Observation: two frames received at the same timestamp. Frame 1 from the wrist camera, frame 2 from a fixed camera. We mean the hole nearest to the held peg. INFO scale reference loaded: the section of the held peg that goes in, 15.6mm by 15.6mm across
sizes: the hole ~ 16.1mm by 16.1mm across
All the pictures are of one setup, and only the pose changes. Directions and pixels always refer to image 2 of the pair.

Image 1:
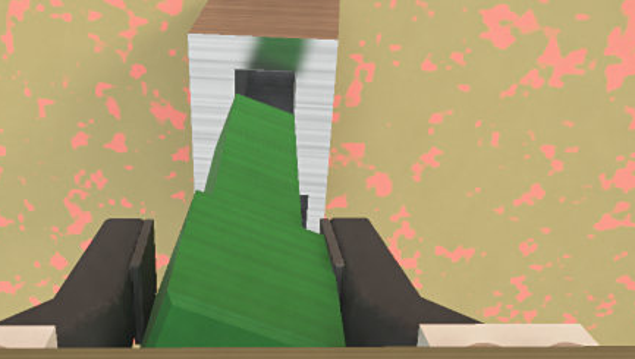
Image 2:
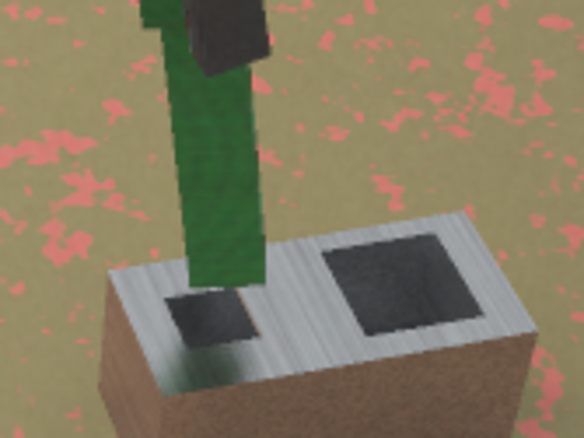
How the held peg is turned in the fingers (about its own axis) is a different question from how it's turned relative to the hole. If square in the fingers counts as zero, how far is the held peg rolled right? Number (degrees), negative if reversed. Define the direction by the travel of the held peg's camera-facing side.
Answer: -20
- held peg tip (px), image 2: (227, 263)
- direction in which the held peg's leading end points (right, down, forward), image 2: [0.18, 0.76, 0.63]

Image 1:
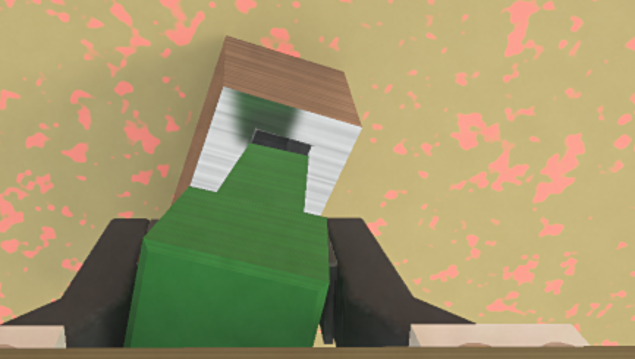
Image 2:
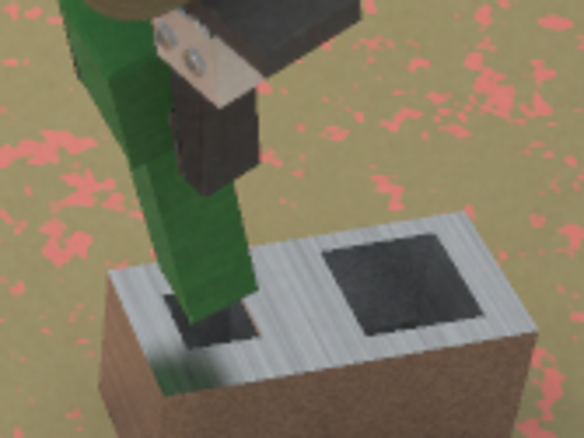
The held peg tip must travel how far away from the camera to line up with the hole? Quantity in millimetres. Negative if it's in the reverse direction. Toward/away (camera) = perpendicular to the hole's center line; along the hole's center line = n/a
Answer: 3
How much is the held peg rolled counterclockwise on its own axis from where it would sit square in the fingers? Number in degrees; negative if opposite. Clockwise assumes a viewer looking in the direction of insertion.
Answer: -12
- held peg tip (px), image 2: (208, 280)
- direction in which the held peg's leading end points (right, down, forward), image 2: [0.25, 0.50, 0.83]

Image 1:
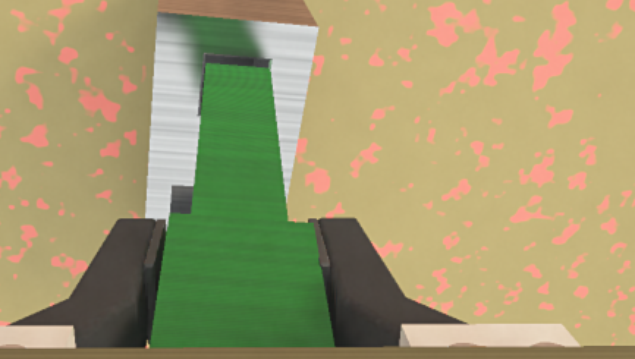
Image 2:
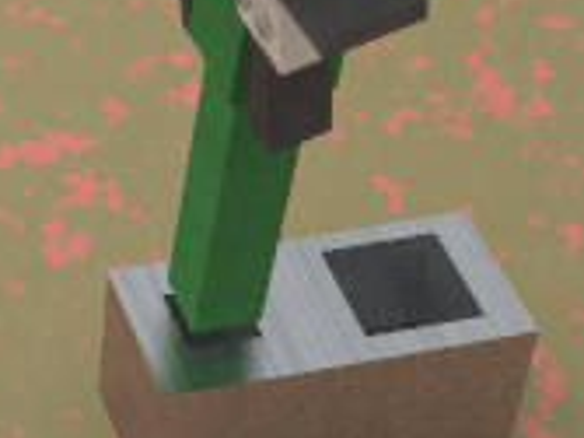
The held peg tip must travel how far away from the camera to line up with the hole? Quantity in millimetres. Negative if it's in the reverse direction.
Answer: 0
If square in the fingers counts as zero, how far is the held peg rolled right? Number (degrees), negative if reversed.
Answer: -5
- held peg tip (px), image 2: (213, 301)
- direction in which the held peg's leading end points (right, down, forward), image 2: [-0.02, 0.69, 0.72]

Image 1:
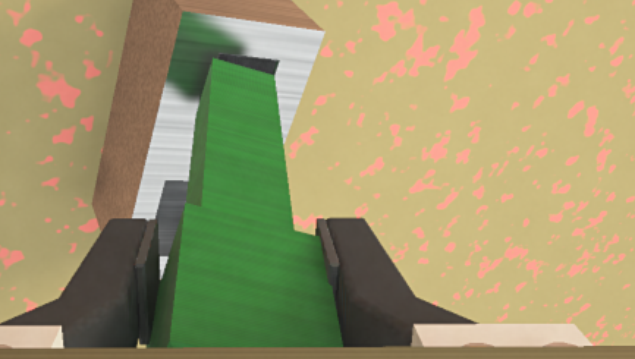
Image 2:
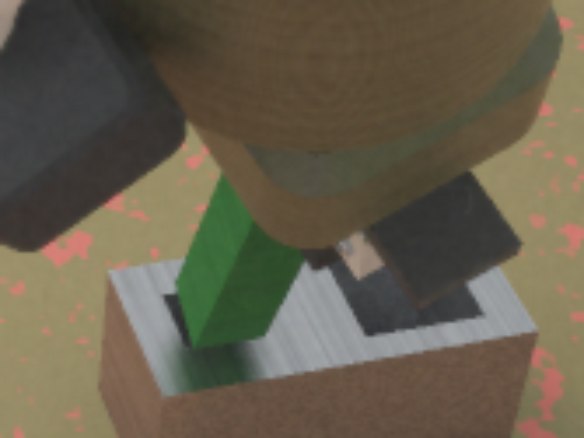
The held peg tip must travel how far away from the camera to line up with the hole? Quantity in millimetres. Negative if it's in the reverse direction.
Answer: 4
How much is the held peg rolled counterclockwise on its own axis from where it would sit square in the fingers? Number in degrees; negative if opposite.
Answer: -17
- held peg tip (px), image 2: (219, 310)
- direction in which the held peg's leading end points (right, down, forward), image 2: [-0.06, 0.44, 0.89]

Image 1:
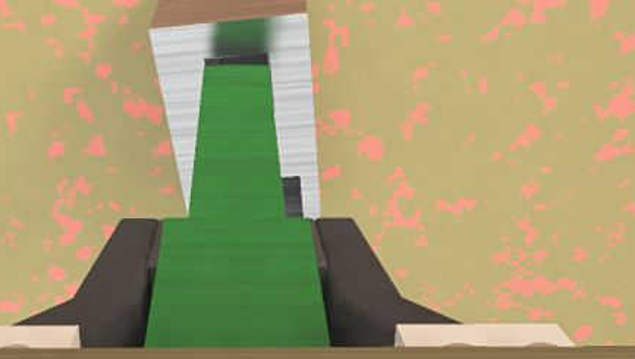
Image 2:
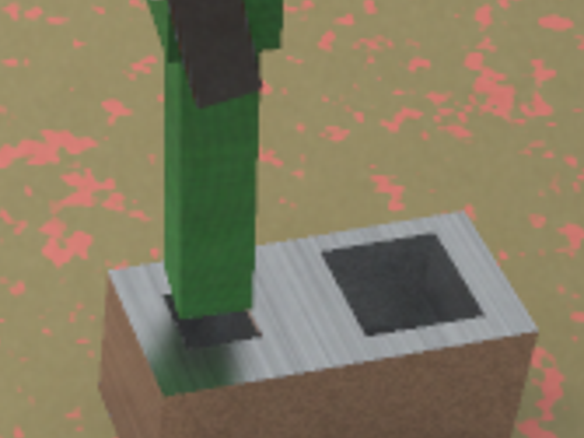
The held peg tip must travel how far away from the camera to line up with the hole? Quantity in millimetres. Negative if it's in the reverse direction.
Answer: 1
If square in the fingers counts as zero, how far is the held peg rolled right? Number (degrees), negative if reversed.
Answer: 0
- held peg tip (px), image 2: (208, 291)
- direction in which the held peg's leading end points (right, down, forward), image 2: [0.09, 0.76, 0.64]
